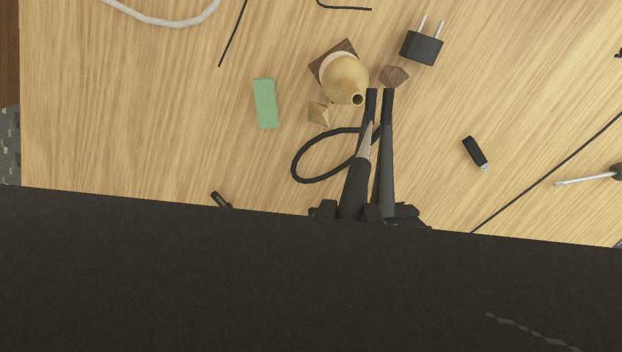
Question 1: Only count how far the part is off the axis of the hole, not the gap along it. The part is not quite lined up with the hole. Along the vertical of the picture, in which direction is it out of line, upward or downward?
Upward
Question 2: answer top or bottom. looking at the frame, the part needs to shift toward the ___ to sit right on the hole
bottom
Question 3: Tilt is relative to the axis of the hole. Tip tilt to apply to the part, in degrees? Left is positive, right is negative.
+18°
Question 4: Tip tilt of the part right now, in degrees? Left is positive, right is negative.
-18°
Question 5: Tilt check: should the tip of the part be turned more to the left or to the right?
left
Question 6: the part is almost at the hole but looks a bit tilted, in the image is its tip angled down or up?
its tip is angled up.
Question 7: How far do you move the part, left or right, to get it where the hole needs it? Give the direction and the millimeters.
2 mm right
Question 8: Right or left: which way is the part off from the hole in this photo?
It's off to the left.
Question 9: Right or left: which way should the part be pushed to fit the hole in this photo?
It should be pushed to the right.
